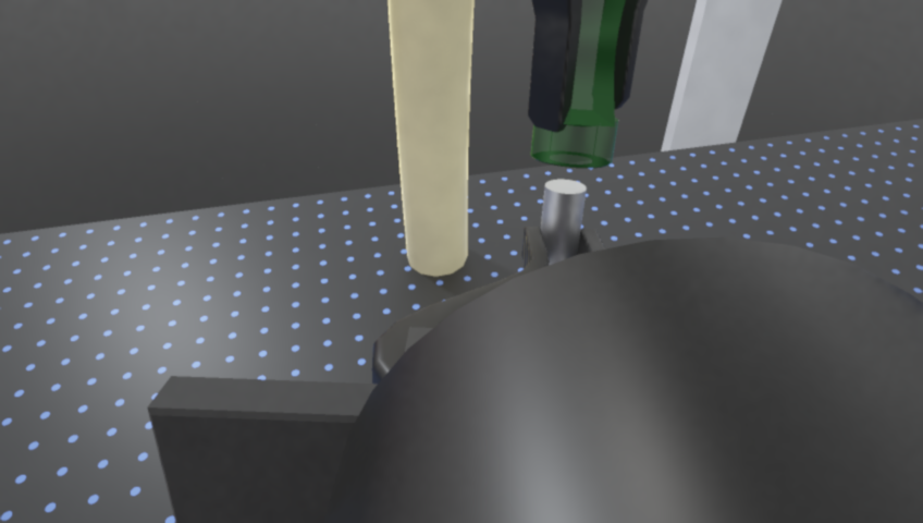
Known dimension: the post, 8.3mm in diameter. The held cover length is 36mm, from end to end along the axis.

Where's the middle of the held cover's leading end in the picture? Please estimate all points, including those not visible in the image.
(570, 159)
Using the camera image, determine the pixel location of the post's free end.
(565, 186)
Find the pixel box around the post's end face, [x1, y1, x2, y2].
[545, 179, 586, 193]
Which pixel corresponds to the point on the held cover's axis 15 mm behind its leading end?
(581, 78)
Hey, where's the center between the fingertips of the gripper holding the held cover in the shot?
(580, 116)
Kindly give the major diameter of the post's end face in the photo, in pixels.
41
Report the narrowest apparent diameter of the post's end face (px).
14
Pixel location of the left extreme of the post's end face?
(545, 184)
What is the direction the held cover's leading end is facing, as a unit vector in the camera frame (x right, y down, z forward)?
[-0.06, 0.92, 0.38]
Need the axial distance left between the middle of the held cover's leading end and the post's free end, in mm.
6.7
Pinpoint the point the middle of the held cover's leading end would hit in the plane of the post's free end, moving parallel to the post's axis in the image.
(566, 191)
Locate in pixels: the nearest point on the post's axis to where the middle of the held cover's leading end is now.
(569, 154)
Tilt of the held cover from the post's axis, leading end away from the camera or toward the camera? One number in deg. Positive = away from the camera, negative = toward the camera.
-6
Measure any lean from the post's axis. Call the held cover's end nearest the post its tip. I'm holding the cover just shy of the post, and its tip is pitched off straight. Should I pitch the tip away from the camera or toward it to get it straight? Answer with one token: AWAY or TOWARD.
AWAY
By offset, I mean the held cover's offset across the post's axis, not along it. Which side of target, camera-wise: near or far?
Near.
